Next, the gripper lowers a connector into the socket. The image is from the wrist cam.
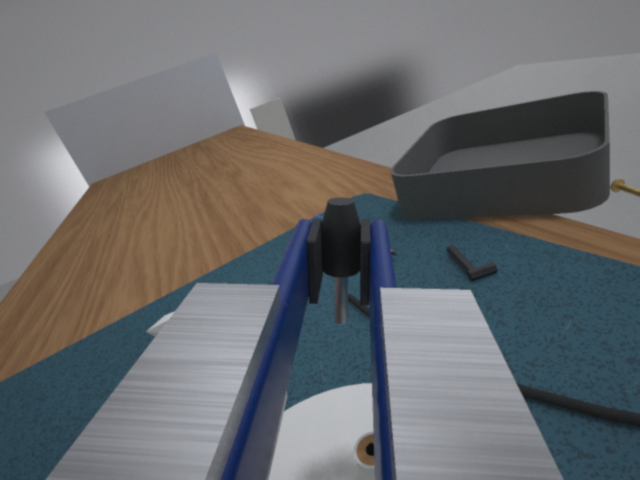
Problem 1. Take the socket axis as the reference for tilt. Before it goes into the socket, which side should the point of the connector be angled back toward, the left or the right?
It should be angled back toward the right.
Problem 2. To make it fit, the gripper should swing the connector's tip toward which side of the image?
Right
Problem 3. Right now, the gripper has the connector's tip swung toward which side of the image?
Left
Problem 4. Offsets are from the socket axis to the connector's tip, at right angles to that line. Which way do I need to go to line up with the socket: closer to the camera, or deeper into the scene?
Closer to the camera.
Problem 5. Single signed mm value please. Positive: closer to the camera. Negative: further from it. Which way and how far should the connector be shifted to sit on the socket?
16.3
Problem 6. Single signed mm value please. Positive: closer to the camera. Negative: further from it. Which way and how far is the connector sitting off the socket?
-16.3
